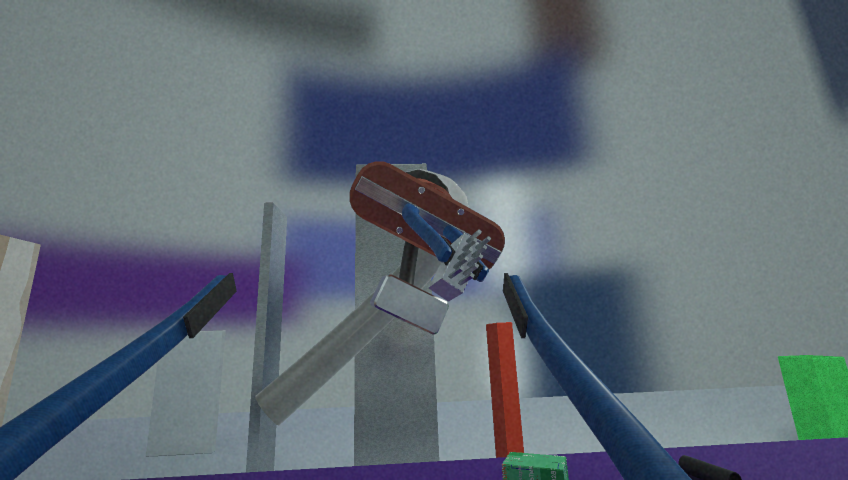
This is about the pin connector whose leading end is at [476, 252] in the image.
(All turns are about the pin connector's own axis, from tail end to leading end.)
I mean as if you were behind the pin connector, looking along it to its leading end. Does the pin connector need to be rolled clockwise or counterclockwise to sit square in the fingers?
clockwise
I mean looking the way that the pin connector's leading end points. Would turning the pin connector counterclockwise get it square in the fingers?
no
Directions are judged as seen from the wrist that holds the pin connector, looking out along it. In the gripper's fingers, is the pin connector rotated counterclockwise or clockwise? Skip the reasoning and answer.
counterclockwise
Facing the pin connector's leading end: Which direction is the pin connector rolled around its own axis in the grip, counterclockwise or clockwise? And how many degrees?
8 degrees clockwise
